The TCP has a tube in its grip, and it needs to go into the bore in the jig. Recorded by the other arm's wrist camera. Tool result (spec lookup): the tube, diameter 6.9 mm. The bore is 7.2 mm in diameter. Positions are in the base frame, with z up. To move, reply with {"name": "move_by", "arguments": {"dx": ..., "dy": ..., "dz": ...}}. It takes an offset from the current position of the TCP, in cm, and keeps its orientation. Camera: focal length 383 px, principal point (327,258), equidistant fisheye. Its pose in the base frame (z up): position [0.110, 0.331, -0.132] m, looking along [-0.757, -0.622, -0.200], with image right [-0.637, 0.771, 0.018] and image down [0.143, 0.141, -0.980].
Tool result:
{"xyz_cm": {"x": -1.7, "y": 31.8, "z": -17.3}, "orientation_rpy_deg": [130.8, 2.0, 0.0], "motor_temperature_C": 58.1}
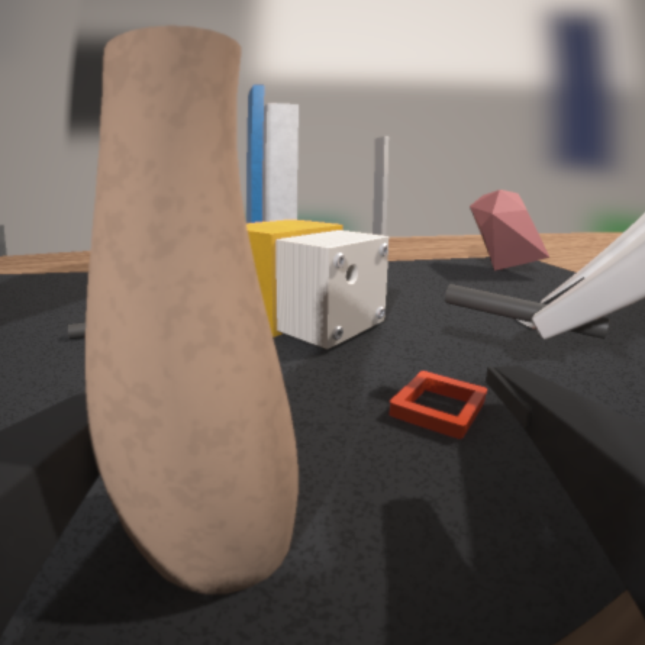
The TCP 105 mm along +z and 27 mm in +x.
{"name": "move_by", "arguments": {"dx": 2.7, "dy": 0.0, "dz": 10.5}}
